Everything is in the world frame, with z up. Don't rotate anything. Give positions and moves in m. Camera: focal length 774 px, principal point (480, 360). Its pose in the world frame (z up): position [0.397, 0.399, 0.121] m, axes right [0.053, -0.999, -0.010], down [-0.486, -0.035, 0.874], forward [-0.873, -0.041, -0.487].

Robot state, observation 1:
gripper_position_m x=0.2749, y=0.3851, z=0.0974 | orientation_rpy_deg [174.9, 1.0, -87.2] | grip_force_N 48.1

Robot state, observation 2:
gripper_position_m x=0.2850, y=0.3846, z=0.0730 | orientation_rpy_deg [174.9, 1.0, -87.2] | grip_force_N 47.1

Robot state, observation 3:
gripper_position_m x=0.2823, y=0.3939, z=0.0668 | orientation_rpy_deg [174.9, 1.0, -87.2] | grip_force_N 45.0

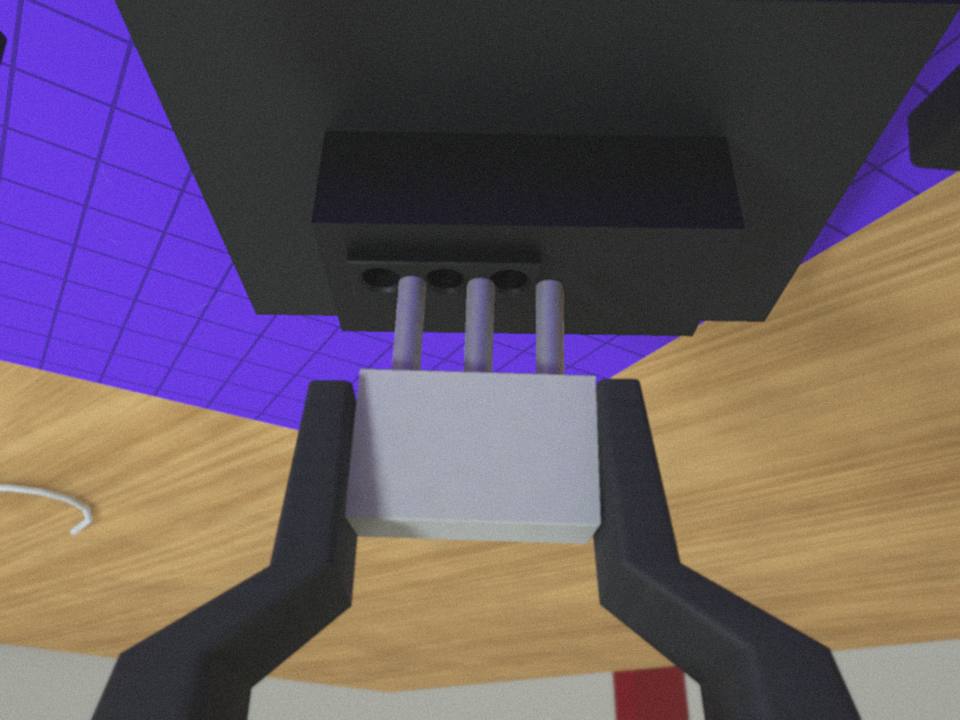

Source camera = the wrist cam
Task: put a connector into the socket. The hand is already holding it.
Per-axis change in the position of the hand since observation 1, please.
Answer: x=0.0074, y=0.0088, z=-0.0306
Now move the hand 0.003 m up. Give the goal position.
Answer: x=0.2823, y=0.3939, z=0.0698
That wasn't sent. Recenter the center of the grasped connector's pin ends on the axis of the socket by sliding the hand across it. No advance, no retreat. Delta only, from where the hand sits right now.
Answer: x=-0.0071, y=0.0064, z=0.0000
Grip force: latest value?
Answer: 45.0 N
